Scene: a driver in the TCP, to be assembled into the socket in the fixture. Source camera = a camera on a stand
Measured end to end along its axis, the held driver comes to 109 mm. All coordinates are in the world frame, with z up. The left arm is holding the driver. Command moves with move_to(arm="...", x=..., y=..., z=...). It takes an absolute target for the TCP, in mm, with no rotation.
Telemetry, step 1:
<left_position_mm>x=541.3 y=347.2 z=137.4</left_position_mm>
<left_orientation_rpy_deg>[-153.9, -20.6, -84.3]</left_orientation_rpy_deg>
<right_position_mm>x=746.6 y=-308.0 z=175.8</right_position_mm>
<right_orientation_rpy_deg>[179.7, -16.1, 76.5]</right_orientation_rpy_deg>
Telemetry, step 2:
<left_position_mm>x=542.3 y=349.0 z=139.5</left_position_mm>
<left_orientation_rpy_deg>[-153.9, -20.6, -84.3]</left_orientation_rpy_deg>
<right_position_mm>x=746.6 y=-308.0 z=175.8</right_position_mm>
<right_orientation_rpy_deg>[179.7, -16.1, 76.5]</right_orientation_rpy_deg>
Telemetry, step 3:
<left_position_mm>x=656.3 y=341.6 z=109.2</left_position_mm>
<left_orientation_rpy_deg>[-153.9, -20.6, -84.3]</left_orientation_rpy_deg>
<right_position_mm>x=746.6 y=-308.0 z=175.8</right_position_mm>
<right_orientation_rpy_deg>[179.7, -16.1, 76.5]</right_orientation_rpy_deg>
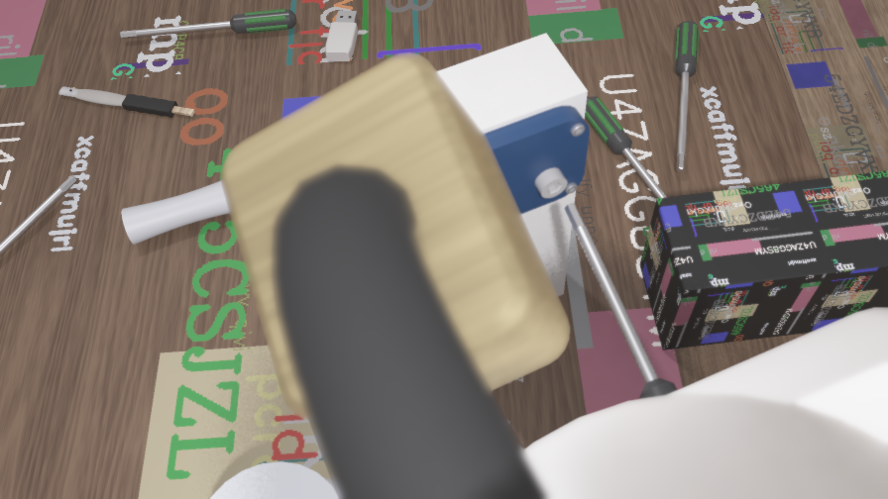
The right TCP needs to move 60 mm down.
move_to(arm="right", x=746.6, y=-308.0, z=115.8)

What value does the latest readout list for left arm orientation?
[-153.9, -20.6, -84.3]
